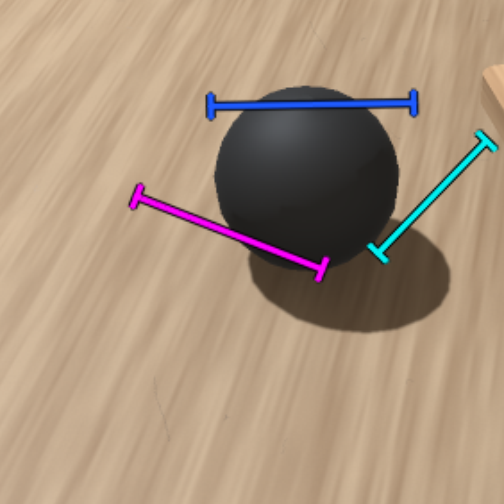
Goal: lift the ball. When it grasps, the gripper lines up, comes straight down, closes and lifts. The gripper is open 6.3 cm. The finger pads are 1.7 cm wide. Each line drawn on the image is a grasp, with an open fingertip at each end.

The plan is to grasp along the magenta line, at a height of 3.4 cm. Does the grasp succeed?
No
